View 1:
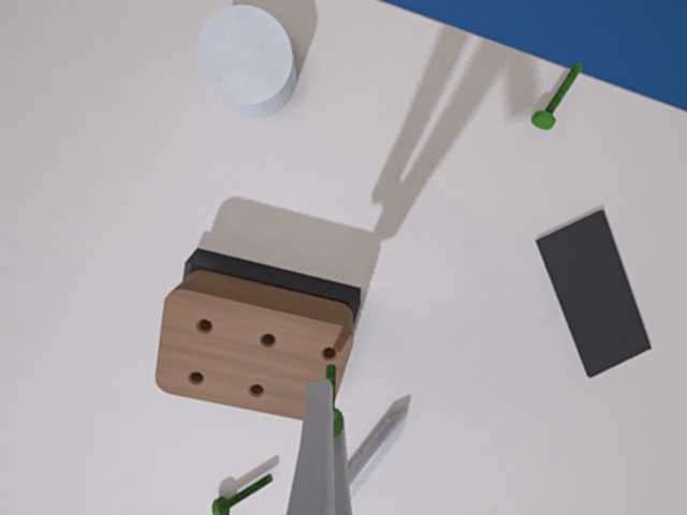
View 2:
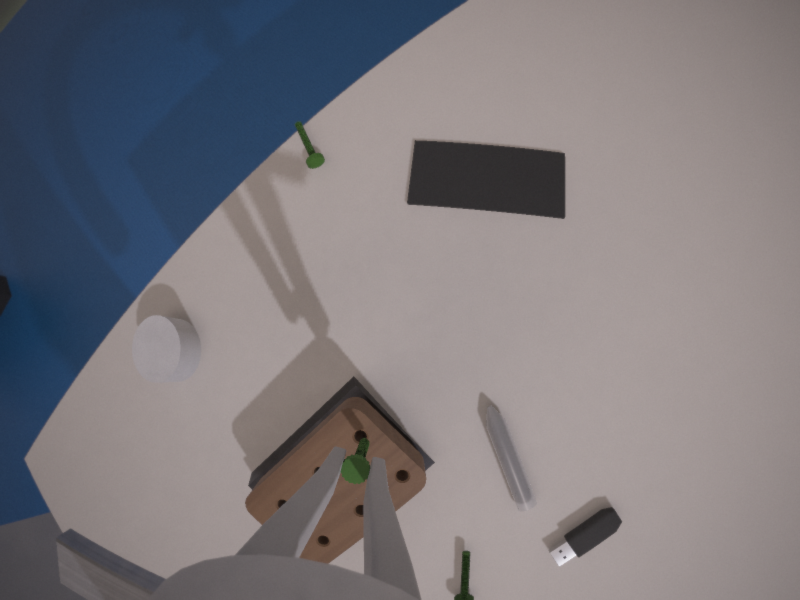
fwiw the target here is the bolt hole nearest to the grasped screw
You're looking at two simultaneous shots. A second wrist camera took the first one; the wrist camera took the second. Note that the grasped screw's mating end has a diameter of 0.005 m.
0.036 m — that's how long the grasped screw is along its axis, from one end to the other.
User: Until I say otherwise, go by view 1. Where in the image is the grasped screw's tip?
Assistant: (331, 368)
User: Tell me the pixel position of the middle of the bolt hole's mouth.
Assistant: (329, 354)
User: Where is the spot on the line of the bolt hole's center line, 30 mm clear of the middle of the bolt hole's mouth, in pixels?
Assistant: (326, 397)
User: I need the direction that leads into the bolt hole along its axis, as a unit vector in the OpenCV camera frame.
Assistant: [-0.02, -0.32, 0.95]
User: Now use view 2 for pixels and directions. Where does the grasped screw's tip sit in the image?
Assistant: (364, 442)
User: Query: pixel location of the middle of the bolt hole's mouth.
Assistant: (360, 436)
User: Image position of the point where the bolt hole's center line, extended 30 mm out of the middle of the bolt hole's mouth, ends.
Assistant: (354, 458)
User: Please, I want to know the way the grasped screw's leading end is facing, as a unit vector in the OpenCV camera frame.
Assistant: [0.03, 0.00, 1.00]
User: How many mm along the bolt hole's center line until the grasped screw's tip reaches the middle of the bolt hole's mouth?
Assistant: 7.4 mm
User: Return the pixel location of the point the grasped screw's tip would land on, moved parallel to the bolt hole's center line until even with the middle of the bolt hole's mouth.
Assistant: (365, 437)
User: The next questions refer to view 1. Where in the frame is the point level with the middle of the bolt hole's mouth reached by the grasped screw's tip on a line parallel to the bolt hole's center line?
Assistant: (331, 358)
